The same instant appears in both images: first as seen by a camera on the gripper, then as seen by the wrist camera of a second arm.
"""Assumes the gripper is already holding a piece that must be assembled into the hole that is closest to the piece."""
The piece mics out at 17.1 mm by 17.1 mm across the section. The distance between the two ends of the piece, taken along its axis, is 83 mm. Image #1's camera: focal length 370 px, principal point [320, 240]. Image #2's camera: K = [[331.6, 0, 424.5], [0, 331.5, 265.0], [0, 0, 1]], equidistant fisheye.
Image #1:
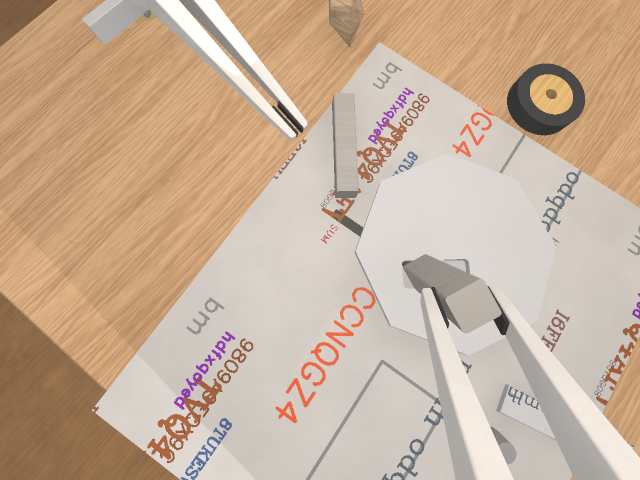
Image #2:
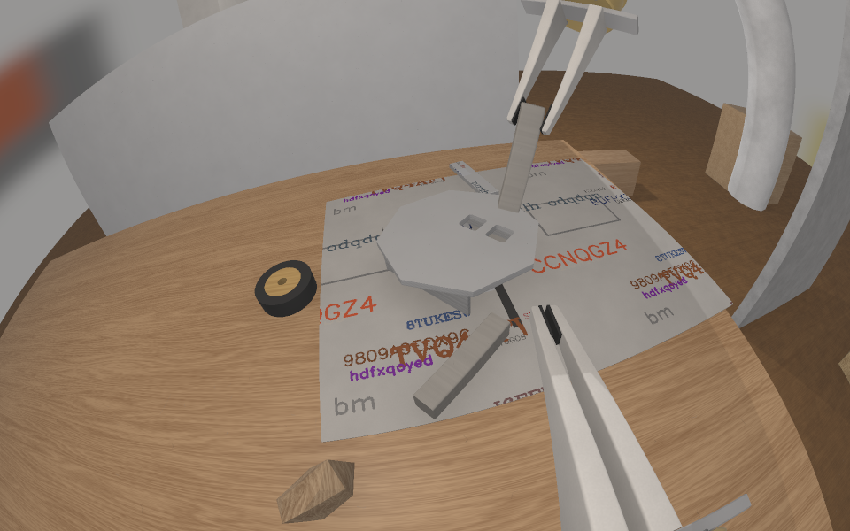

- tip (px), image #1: [421, 271]
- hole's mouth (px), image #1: [416, 274]
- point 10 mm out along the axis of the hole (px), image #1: [420, 272]
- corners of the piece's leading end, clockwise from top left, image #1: [402, 266], [426, 253], [439, 276], [415, 290]
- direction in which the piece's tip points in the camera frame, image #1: [0.02, -0.08, 1.00]
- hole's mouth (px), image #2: [500, 233]
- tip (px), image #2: [508, 206]
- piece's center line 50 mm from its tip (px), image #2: [523, 147]
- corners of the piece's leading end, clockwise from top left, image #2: [498, 200], [518, 205], [518, 213], [497, 208]
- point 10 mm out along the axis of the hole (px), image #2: [500, 223]
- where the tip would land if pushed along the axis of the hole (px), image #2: [506, 234]
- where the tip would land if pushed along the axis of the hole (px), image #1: [408, 276]
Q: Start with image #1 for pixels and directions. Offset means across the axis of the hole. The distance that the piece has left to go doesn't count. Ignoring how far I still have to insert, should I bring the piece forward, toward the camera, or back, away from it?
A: I should bring it back.
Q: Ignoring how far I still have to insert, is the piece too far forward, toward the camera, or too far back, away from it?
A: It's too far forward.
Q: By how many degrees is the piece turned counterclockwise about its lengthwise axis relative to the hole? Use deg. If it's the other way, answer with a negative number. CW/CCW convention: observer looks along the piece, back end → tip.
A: 28
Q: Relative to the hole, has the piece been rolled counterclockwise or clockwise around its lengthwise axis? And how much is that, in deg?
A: counterclockwise, 28°
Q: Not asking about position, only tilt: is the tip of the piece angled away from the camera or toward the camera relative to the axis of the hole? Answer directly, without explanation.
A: away
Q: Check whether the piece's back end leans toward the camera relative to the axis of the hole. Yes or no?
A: yes
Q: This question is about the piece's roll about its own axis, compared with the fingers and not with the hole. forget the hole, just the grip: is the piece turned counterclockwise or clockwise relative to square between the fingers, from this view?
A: counterclockwise
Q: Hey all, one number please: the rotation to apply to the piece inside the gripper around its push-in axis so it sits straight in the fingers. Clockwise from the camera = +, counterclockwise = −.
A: 28°
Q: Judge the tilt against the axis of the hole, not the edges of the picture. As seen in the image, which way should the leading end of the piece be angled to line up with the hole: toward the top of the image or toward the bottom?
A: bottom
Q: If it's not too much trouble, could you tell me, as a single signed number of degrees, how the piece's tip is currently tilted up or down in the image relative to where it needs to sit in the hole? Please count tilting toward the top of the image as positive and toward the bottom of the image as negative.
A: +14°
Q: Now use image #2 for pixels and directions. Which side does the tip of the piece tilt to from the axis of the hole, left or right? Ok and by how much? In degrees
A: left, 12°
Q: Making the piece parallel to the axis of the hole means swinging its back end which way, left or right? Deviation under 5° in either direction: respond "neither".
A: left
